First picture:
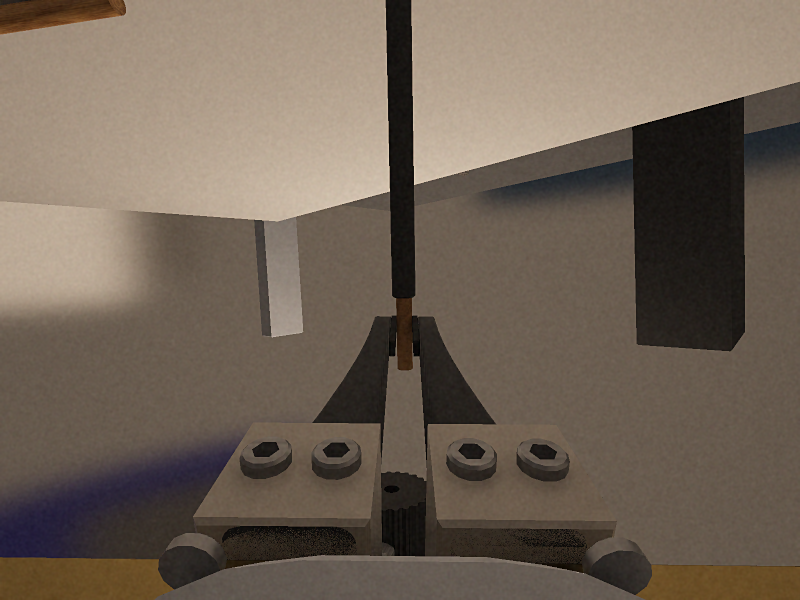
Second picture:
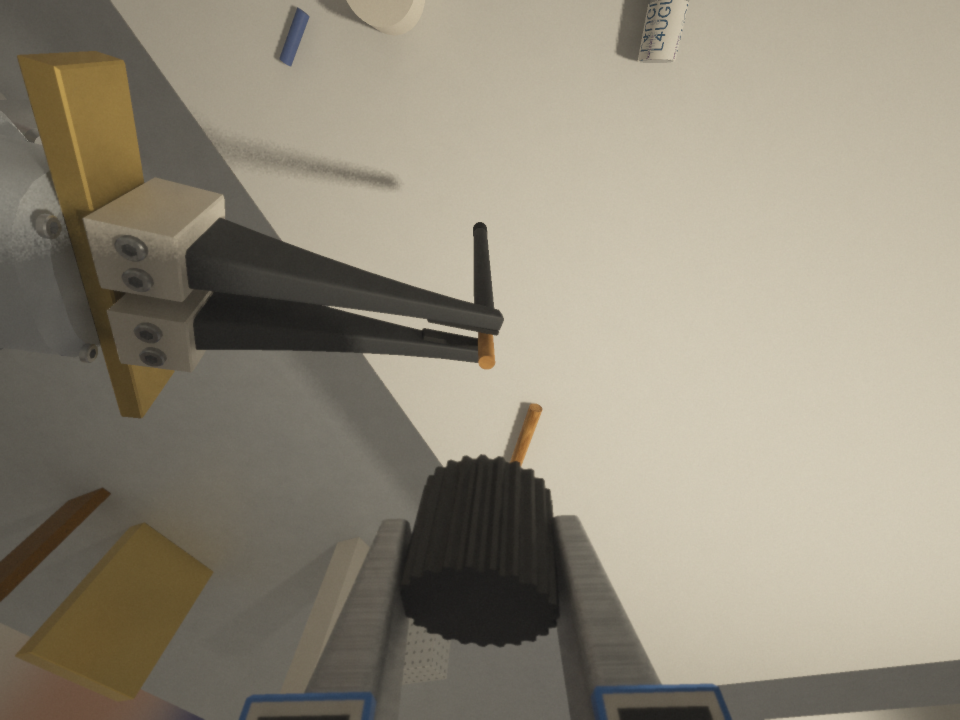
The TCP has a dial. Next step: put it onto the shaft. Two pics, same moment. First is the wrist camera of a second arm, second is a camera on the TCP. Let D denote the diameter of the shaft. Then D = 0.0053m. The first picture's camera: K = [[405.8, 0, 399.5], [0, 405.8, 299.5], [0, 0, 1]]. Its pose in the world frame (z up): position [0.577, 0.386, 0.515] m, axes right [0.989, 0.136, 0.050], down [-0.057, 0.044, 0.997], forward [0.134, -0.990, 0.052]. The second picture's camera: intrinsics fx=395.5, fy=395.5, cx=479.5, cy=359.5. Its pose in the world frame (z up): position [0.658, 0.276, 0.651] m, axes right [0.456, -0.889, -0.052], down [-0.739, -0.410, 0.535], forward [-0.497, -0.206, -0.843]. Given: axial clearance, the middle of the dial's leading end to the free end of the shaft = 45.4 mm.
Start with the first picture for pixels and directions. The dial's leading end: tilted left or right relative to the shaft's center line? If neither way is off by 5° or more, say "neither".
neither
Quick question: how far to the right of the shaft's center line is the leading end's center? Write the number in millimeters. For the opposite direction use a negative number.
-6
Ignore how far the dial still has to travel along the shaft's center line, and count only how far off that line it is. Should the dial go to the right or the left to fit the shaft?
It should go to the right.
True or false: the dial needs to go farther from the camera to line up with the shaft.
False
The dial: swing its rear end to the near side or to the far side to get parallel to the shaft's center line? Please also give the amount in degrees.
Far side, 7°
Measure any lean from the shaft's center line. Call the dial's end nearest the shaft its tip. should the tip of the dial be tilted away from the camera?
no
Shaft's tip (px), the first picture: (405, 368)
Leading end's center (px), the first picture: (391, 489)
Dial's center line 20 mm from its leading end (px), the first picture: (392, 543)
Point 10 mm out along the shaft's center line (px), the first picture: (405, 395)
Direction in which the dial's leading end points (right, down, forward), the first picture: [-0.01, -1.00, -0.02]
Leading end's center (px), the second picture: (487, 499)
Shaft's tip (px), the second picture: (486, 362)
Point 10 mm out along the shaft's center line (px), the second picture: (487, 382)
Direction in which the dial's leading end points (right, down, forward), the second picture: [0.10, -0.55, 0.83]
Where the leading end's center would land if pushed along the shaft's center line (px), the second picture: (482, 376)
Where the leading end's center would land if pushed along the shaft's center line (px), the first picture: (388, 368)
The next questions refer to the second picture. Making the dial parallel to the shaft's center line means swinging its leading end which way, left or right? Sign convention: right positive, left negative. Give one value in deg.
-6
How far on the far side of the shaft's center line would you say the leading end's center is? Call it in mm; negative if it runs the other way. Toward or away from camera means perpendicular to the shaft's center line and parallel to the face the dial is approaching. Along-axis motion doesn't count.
6
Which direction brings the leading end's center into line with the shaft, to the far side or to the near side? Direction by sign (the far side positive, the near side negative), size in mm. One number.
-6
